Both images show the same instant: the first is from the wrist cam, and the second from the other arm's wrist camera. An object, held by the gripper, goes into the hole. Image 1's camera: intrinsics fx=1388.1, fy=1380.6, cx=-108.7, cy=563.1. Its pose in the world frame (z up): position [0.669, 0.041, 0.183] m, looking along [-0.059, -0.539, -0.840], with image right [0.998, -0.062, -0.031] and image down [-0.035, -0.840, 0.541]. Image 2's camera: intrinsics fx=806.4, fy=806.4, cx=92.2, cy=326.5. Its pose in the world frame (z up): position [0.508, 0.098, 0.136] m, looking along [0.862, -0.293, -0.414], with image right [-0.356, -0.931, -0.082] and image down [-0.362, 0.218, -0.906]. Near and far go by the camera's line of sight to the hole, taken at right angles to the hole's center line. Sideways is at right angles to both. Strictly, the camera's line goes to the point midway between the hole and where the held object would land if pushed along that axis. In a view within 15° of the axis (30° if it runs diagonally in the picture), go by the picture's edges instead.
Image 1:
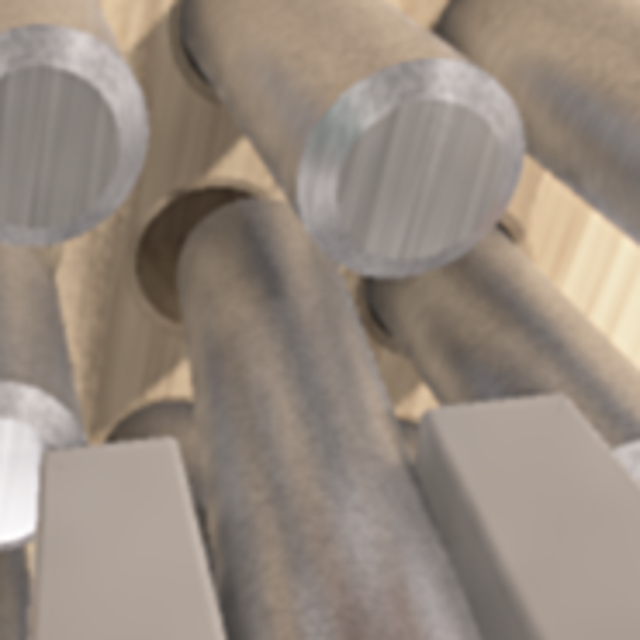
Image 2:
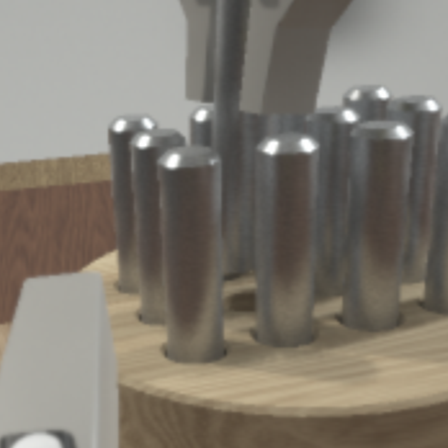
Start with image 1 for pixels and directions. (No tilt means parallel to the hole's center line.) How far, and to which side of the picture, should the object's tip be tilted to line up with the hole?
5.0° to the left

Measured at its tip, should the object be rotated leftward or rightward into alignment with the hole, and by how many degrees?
Leftward, 5.0°

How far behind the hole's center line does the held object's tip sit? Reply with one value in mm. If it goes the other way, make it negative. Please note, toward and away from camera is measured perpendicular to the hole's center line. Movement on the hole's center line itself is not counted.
-2

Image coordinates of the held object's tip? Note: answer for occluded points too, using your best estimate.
x=251, y=262

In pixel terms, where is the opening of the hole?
x=211, y=262

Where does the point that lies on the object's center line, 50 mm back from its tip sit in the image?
x=321, y=542

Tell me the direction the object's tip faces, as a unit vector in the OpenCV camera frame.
[0.12, -0.56, 0.82]

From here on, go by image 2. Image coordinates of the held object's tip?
x=232, y=268

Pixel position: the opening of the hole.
x=247, y=299

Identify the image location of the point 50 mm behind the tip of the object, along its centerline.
x=242, y=88

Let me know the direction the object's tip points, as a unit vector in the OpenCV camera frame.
[0.03, 0.87, 0.49]

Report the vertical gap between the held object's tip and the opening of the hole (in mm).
9 mm

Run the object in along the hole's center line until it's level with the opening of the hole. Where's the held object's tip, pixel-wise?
x=233, y=299

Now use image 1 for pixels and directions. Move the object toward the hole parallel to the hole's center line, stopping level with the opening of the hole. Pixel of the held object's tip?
x=234, y=229
